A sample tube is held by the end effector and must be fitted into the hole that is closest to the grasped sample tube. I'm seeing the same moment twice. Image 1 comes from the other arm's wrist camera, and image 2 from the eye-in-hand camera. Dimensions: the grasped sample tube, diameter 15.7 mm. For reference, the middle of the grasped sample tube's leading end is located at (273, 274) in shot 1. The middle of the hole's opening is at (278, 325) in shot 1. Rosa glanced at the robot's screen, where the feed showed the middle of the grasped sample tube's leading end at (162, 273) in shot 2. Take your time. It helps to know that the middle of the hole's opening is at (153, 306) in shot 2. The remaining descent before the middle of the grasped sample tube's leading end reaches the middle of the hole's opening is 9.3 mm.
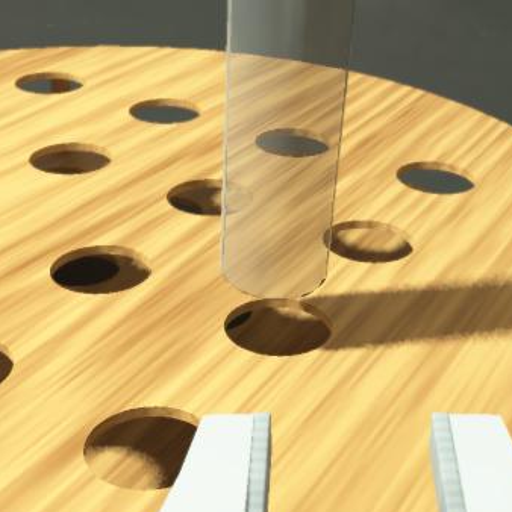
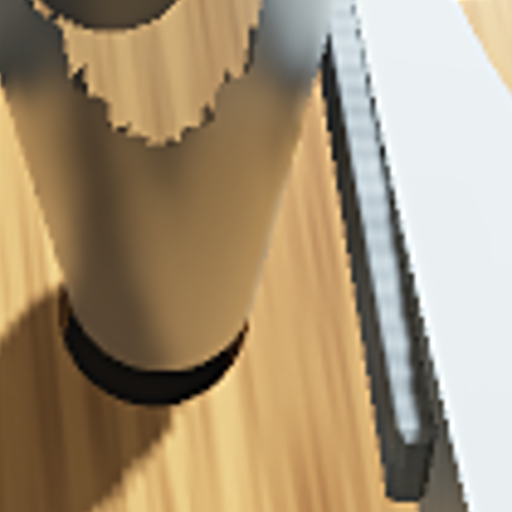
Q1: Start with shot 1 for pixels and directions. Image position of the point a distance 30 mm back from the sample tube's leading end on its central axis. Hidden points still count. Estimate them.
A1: (287, 73)
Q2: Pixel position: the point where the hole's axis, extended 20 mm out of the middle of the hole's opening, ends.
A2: (282, 206)
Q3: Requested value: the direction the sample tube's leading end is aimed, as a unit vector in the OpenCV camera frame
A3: [-0.09, 0.82, 0.57]
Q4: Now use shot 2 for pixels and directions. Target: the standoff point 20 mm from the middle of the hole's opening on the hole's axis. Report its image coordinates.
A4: (161, 261)
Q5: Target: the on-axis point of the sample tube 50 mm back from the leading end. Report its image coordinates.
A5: (158, 105)
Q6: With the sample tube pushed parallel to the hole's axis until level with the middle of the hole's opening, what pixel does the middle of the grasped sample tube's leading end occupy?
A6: (158, 293)
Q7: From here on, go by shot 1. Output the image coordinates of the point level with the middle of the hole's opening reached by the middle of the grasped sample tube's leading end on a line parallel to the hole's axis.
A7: (271, 328)
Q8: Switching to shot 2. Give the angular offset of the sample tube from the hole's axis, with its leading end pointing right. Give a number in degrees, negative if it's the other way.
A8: 2.2
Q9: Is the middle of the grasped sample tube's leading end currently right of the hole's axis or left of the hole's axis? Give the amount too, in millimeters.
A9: right, 0.4 mm
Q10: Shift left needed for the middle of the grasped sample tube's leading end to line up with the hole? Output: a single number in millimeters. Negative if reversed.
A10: 0.4
